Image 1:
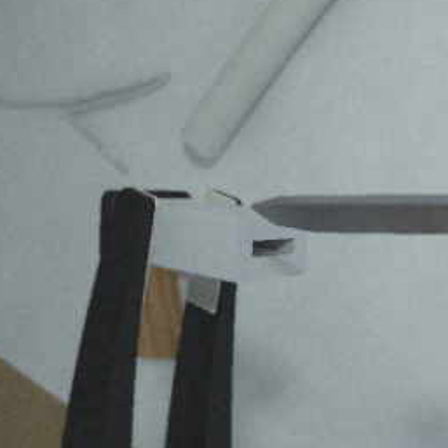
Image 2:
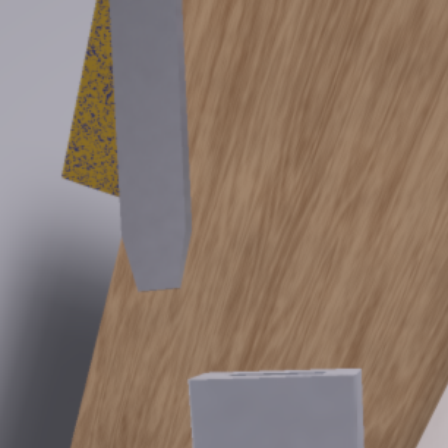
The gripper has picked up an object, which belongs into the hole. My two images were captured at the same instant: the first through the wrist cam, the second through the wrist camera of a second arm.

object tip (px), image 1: [263, 214]
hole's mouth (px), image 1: [274, 247]
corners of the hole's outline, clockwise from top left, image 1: [252, 240], [294, 237], [293, 253], [252, 257]
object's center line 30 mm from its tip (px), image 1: [411, 215]
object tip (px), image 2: [159, 289]
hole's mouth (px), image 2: [277, 373]
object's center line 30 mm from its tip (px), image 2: [148, 71]
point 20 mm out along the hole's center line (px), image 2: [269, 223]
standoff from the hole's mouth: 11.8 mm
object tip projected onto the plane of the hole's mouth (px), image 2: [165, 373]
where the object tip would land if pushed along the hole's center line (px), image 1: [215, 208]

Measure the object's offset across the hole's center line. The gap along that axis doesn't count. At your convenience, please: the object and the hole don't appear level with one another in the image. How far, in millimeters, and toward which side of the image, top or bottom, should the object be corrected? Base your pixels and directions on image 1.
Toward the bottom, 5.5 mm

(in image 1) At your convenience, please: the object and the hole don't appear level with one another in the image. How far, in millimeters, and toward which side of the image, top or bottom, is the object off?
Toward the top, 5.5 mm

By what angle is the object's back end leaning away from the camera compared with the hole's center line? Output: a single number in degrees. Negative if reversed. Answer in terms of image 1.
-1

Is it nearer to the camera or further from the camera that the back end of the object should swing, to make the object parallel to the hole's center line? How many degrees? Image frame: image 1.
further, 1°

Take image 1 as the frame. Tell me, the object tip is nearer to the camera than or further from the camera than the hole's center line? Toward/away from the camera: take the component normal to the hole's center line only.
nearer

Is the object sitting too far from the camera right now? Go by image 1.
No

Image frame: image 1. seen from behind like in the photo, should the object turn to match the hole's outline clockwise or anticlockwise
anticlockwise

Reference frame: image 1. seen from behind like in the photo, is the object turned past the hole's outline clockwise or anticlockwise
clockwise
